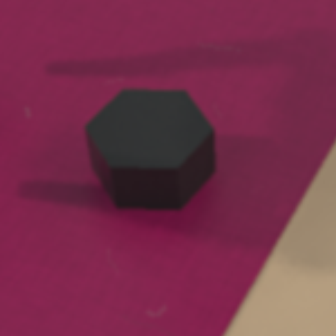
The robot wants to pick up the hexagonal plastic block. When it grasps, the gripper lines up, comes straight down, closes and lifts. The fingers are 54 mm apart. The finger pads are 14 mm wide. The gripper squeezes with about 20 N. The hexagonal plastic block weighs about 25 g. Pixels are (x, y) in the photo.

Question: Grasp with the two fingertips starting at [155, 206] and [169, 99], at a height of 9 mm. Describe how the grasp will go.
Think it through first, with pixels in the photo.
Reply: Way in: clear.
The fingers overlap it by 12 mm from their tips.
Width at the pads: 38 mm
Once gripped, the pads press on it head-on.
Weight: about 25 g
Center of mass: [151, 149], 4 mm horizontally from the middle of where it's gripped
The pads can hold that.
Answer: It's held firmly, and lifts cleanly.
